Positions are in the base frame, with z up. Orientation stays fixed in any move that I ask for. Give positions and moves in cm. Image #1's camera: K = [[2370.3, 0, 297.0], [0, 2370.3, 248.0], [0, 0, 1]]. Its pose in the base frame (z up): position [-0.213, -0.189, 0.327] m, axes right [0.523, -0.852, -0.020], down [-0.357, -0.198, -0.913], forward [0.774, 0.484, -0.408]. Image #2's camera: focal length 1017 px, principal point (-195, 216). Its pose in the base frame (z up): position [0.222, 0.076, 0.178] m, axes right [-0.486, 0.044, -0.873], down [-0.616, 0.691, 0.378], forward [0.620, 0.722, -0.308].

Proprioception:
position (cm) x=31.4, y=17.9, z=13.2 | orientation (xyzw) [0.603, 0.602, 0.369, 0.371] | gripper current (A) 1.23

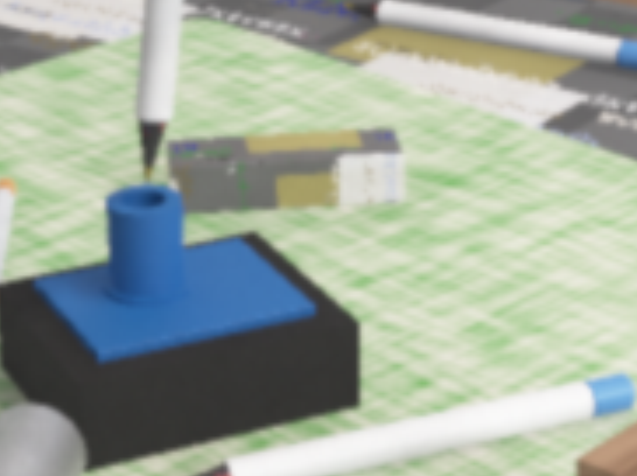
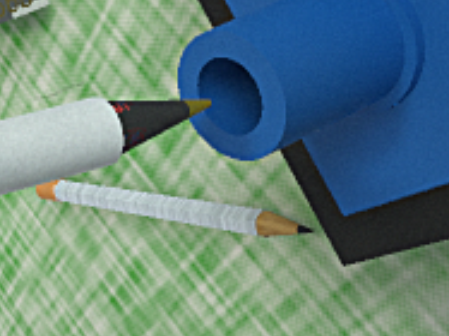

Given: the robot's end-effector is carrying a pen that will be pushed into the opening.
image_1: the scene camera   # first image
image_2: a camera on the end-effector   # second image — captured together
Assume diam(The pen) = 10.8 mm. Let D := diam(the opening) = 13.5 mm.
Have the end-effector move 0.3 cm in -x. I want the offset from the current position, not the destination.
x=-0.3, y=0.0, z=0.0

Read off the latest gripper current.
1.23 A
